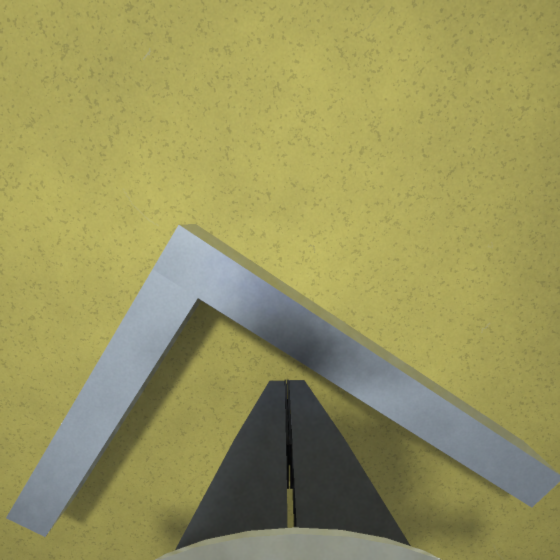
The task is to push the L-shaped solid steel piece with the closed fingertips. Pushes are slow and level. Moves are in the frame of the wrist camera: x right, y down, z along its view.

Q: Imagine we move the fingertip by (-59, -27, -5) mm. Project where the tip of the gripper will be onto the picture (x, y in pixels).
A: (124, 329)

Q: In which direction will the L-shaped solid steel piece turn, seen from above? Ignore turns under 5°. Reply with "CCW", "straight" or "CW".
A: straight
